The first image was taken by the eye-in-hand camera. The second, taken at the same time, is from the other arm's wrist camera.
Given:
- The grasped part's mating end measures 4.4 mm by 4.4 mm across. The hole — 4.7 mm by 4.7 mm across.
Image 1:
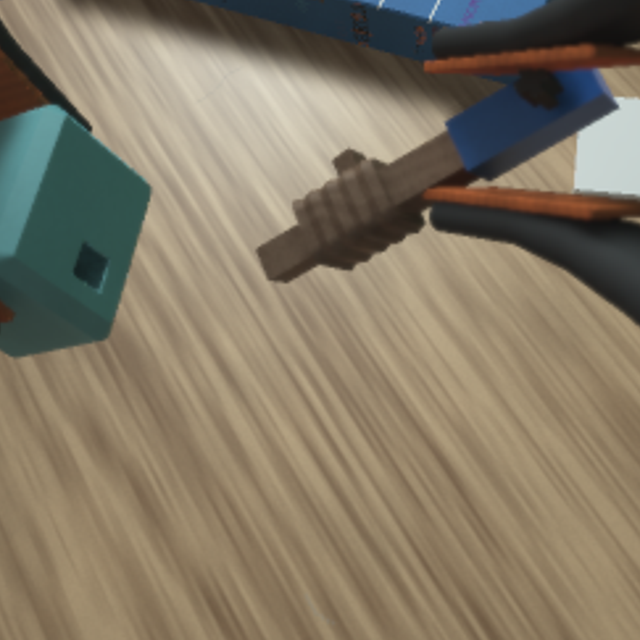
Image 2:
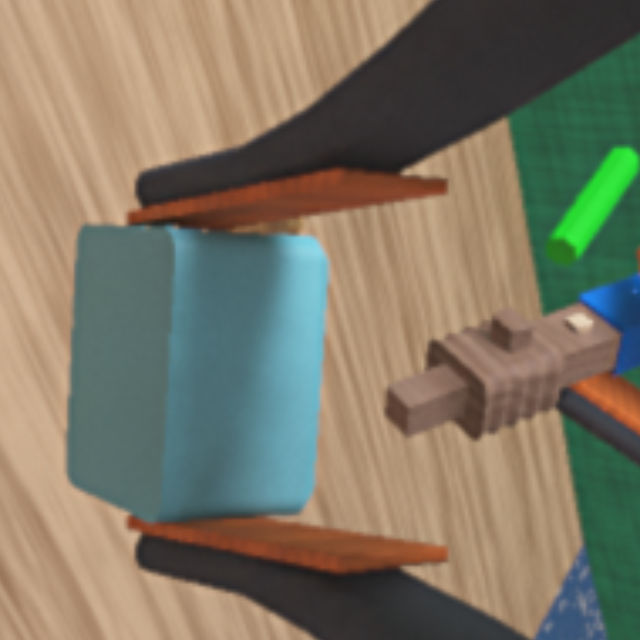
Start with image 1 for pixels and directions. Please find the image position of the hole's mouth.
(92, 266)
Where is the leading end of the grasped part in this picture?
(270, 266)
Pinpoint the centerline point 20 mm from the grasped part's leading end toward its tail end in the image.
(406, 187)
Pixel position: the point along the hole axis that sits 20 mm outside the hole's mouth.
(219, 235)
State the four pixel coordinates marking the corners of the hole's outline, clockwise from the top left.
(84, 241), (109, 259), (99, 291), (73, 273)
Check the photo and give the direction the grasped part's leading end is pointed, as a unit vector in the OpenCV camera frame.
[-0.84, 0.49, 0.22]
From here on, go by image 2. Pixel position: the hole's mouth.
(254, 419)
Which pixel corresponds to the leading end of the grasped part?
(396, 412)
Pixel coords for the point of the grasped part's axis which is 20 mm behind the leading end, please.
(539, 357)
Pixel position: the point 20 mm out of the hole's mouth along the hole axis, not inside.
(420, 417)
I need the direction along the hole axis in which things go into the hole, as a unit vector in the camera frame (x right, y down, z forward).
[-0.88, -0.01, -0.47]
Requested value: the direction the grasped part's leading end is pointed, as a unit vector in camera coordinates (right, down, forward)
[-0.88, 0.30, -0.37]
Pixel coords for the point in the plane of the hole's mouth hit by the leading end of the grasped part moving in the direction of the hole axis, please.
(217, 413)
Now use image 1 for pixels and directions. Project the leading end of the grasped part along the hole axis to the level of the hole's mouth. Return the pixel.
(129, 297)
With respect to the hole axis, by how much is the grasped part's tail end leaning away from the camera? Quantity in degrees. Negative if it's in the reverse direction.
10
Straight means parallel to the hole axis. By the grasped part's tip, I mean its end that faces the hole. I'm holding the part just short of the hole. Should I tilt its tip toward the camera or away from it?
Away from the camera.
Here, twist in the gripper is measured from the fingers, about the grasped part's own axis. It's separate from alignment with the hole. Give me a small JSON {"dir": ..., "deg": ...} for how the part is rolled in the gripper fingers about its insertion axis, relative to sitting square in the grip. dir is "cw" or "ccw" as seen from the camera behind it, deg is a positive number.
{"dir": "cw", "deg": 13}
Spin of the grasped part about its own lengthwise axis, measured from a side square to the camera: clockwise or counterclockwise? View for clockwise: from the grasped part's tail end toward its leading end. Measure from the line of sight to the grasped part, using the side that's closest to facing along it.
Clockwise
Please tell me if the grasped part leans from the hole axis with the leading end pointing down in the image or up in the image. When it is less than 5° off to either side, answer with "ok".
Down
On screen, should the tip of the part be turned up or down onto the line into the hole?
up
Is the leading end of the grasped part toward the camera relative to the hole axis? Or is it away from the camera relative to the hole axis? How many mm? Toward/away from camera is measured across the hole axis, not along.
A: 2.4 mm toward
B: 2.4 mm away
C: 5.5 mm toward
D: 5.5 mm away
D
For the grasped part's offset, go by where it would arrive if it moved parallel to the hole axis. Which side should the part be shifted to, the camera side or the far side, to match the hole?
The camera side, 5.5 mm.
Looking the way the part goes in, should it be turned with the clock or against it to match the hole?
With it
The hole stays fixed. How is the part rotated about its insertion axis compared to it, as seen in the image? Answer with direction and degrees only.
counterclockwise 27 degrees
